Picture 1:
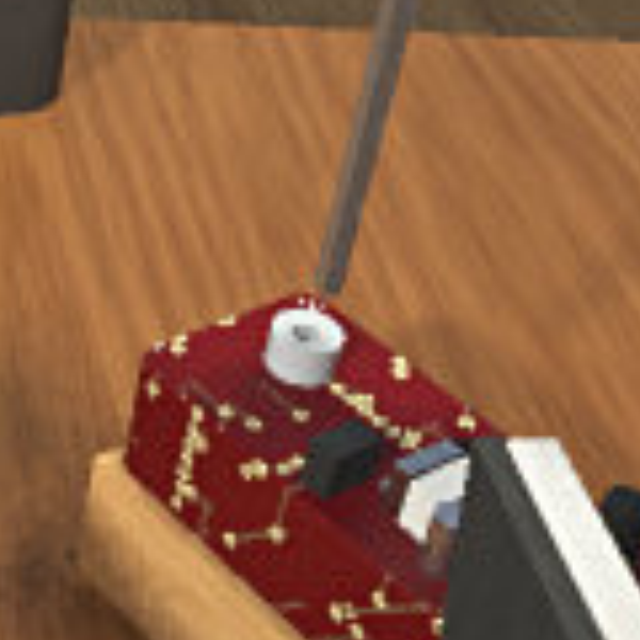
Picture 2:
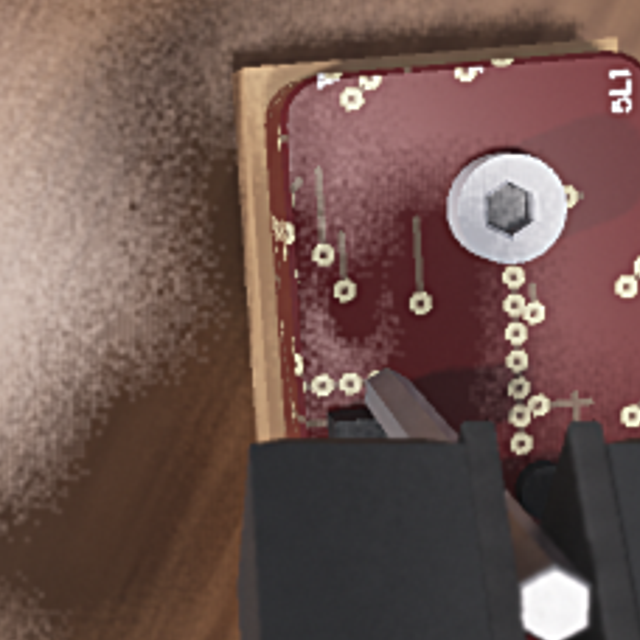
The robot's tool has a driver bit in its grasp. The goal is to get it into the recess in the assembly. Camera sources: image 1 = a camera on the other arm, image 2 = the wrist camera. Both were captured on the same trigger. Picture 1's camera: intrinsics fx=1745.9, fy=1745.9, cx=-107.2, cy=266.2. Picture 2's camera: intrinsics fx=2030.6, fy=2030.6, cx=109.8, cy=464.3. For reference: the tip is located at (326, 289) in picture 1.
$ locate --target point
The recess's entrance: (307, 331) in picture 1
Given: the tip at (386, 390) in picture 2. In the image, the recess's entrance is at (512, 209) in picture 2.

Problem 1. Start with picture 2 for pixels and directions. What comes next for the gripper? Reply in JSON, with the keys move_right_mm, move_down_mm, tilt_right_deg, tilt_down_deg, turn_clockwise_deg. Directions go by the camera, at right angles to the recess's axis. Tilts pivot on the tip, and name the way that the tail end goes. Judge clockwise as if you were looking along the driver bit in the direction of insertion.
{"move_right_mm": 12.2, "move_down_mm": -12.3, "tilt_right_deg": 1, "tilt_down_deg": -1, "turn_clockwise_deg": -5}
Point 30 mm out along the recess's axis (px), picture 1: (362, 120)
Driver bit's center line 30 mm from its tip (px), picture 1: (387, 48)
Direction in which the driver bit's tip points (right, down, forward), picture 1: [-0.05, 0.80, 0.60]
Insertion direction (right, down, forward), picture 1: [-0.07, 0.82, 0.57]
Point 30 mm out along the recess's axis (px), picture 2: (602, 226)
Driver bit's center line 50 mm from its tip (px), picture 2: (500, 538)
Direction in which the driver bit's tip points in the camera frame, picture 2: [0.02, -0.18, 0.98]
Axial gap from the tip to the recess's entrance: 18.1 mm
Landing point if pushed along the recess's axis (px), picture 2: (356, 362)
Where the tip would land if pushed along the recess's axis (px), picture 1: (293, 416)
